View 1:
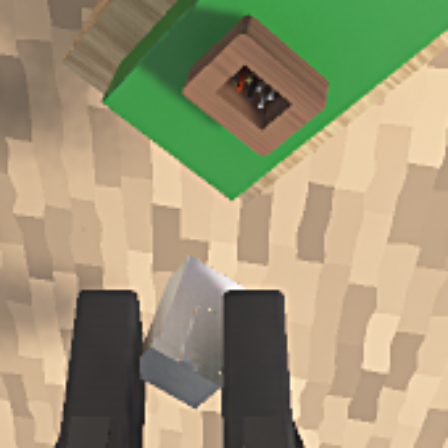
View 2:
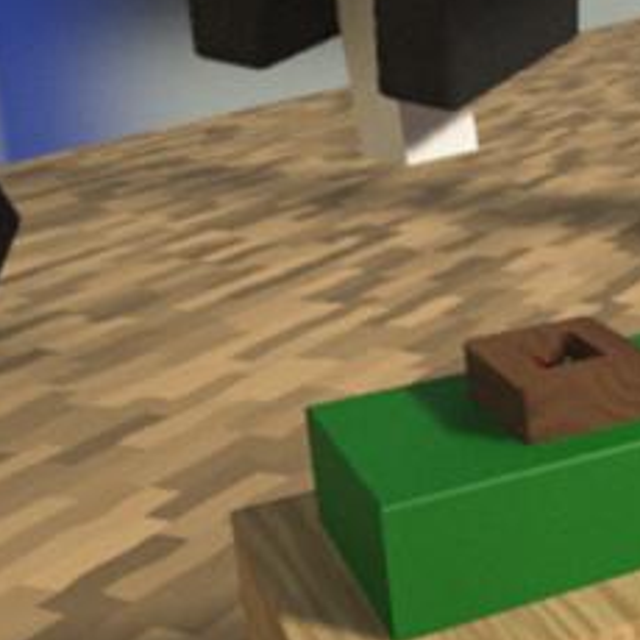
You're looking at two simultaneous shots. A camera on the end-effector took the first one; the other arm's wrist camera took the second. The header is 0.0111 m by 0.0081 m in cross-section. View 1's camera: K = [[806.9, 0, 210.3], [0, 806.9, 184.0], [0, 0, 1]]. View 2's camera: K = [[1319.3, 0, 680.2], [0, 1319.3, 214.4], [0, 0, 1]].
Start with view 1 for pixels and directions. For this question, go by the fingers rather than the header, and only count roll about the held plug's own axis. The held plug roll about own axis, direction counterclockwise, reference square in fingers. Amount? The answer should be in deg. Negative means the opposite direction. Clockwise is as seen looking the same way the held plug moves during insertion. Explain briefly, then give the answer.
Across its tip, its midline runs from (179, 266) to (233, 298)
Square in the fingers, that would run from (176, 276) to (238, 288)
So it's rolled about 30° clockwise
=> -30

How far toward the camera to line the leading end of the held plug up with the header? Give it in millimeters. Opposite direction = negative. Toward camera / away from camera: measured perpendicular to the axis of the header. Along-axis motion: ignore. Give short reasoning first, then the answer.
View 1: tip at (206, 282), header at (253, 98)
View 2: tip at (419, 155), header at (556, 348)
Let g be the gap along the axis, d the offset away from view 1's camera, and s the offset to the right in view 1
s ≈ -0.1 mm
In view 1 it looks 30.7 mm out along the axis: 0.56 g + 0.83 d = 30.7
In view 2 it looks 20.4 mm out along the axis: 0.95 g - 0.25 d - 0.2 s = 20.4
Solving: g = 26.5 mm, d = 19.1 mm
=> 19.1

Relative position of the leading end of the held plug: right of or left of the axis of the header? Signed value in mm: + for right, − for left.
-0.1

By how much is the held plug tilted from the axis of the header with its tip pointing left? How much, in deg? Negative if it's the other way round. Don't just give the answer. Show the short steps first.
Tip at (206, 282)
10 mm back along its center line: (190, 329)
If it were straight, that would be at (195, 329)
The difference has a component of 4.3 px left
At about 6.51 px/mm, that's 4.3 / 6.51 = 0.7 mm
Its tail end leans asin(0.7 / 10) = 4° that way, so its tip points right
=> -4

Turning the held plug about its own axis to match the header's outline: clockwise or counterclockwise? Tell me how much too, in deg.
9° clockwise

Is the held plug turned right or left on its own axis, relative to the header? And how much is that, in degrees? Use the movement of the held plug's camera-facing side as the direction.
9° left
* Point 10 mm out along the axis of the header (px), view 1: (245, 131)
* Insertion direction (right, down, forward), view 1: [0.18, -0.63, 0.76]
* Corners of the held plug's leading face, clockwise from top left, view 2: (363, 159), (430, 144), (477, 151), (408, 167)
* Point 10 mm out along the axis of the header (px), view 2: (550, 266)
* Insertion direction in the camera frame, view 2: [0.05, 0.97, 0.23]
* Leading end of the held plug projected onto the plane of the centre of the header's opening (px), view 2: (444, 404)
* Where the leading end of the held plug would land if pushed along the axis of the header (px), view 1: (232, 180)

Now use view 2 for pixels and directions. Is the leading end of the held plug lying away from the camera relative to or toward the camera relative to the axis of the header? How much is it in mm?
14.3 mm toward

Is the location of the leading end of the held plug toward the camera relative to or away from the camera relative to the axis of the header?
Toward
